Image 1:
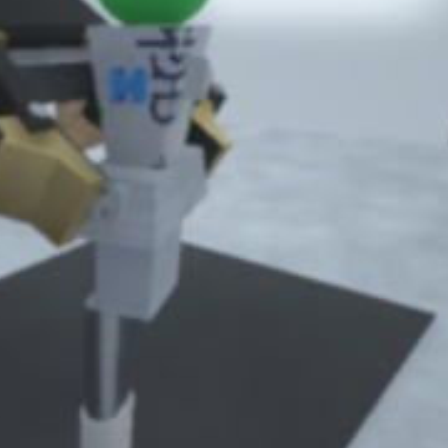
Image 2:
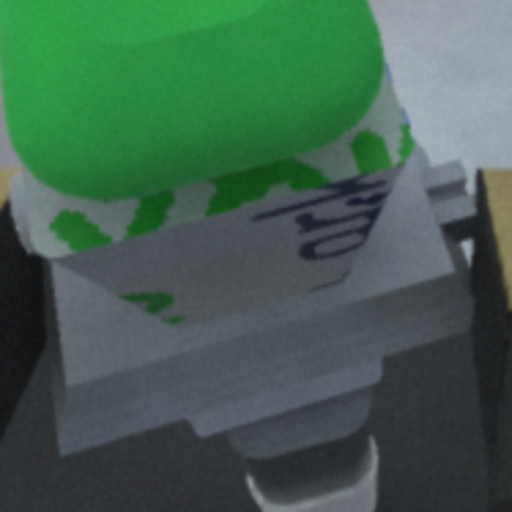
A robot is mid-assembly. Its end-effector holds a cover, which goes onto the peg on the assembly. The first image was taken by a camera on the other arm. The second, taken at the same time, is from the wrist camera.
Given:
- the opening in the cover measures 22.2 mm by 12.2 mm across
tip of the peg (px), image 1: x=110, y=295
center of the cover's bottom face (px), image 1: x=137, y=295
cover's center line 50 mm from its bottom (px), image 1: x=147, y=114
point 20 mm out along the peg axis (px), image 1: x=112, y=230
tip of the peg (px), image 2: x=298, y=408
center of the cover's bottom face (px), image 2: x=278, y=353
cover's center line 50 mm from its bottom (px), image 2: x=234, y=197
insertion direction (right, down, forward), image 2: [-0.02, 0.54, 0.84]
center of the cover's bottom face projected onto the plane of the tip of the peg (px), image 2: x=278, y=355
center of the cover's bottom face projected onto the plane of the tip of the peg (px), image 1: x=137, y=299

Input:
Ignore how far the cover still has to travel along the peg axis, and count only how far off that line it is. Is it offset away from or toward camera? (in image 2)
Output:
Away

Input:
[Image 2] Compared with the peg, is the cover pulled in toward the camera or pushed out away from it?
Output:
Pushed out

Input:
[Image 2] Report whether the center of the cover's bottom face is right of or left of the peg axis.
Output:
left

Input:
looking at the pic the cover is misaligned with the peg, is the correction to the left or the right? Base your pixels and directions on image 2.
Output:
to the right

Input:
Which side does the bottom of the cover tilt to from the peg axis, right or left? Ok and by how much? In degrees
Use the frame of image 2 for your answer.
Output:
0°

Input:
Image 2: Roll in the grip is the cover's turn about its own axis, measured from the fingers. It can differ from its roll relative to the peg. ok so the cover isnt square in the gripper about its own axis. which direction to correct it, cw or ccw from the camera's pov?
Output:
cw

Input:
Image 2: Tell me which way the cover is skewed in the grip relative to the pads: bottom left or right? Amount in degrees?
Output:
left, 1°

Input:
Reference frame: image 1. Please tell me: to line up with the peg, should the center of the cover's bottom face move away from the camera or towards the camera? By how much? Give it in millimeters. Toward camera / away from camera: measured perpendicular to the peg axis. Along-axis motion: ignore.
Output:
away, 1.9 mm

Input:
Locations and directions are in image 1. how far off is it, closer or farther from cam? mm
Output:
closer, 1.9 mm

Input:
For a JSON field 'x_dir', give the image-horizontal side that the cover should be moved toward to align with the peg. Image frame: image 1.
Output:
left

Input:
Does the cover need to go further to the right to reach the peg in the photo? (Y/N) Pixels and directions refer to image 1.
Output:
N
